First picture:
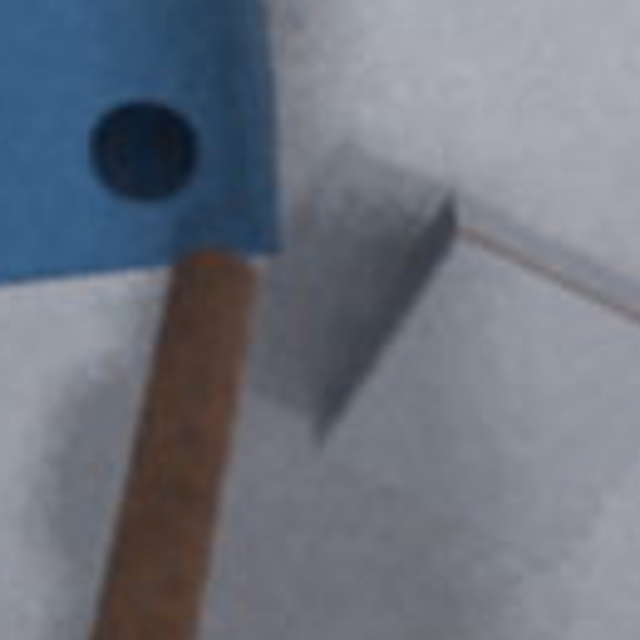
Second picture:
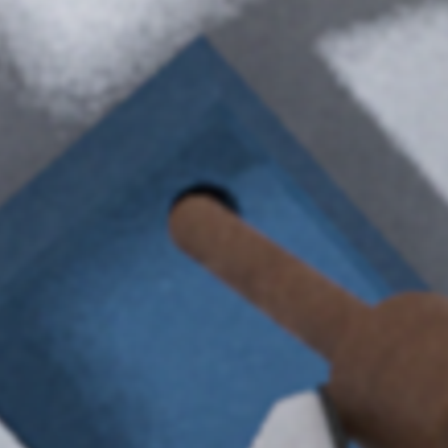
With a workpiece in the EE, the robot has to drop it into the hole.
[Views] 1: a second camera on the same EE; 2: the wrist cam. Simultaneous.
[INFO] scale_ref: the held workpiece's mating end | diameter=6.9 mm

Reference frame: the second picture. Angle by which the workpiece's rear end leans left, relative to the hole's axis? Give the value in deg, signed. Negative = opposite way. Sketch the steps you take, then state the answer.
Tip at x=196, y=225
50 mm back along its center line: x=376, y=353
If it were straight, that would be at x=226, y=383
The difference has a component of 154.5 px right
At about 10.79 px/mm, that's 154.5 / 10.79 = 14.3 mm
Its rear end leans asin(14.3 / 50) = 17° that way, so its tip points left
Answer: -17
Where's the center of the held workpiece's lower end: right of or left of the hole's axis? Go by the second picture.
left
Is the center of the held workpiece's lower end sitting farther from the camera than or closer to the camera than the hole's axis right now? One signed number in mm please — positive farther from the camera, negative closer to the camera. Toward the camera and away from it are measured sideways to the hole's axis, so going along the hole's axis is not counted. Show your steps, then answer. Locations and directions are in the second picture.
The second picture: tip at x=196, y=225, hole at x=204, y=218
The first picture: tip at x=214, y=281, hole at x=143, y=152
Let g be the gap along the axis, d the offset away from the second picture's camera, and s the offset to the right in the second picture
s ≈ -1.2 mm
In the second picture it looks 0.6 mm out along the axis: 0.3 g + 0.96 d + 0.01 s = 0.6
In the first picture it looks 9.2 mm out along the axis: 0.39 g - 0.27 d + 0.88 s = 9.2
Solving: g = 22.0 mm, d = -6.2 mm
Answer: -6.2
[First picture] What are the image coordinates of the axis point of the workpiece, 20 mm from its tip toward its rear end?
x=176, y=471
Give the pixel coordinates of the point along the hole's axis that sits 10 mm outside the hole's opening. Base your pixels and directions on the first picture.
x=138, y=201
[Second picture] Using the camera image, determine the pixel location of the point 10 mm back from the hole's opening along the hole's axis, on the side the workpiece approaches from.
x=209, y=242
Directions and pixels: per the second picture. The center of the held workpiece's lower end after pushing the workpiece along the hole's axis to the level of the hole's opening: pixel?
x=186, y=174
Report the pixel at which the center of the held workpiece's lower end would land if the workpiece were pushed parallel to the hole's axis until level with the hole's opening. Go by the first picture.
x=217, y=167
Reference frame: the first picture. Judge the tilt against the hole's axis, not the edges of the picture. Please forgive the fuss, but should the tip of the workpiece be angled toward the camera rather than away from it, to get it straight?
No
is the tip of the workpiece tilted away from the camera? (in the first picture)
no
